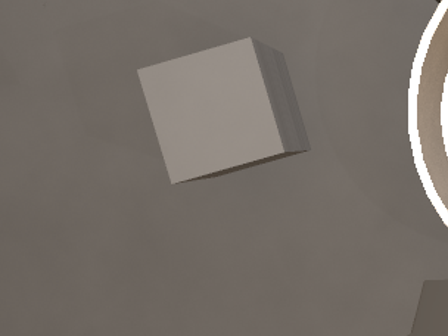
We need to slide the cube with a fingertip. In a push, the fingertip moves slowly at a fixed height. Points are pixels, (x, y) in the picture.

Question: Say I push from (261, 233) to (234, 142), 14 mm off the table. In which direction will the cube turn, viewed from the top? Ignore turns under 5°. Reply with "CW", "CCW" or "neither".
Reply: CW

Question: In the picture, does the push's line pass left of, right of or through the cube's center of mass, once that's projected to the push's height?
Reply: Left of it

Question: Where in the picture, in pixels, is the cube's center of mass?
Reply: (231, 113)
